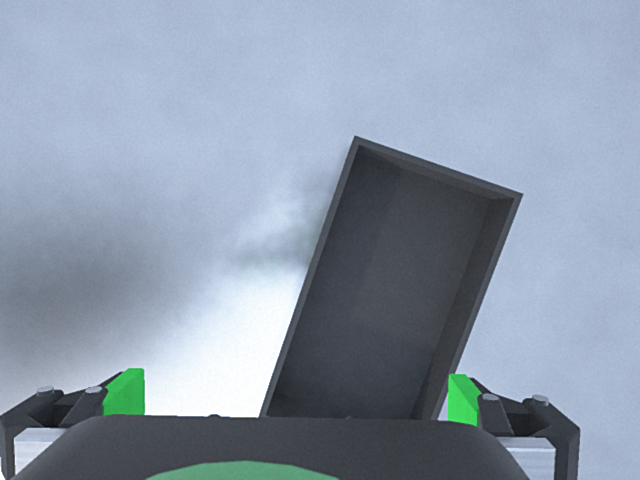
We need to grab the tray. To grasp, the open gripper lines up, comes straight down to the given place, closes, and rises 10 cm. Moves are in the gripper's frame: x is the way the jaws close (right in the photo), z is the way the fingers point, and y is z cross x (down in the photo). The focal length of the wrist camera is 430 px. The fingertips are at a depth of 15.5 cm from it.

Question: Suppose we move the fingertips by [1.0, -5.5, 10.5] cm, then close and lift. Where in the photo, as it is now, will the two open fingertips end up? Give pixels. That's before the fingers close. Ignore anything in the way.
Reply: [234, 224] and [418, 227]

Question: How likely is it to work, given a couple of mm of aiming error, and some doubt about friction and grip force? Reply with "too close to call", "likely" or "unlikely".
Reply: likely

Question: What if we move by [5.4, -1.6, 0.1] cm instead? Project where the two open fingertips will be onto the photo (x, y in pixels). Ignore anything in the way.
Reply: [294, 348] and [600, 353]

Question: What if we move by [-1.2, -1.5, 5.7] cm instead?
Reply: [170, 311] and [392, 314]

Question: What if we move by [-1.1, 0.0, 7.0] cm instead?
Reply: [179, 332] and [387, 336]
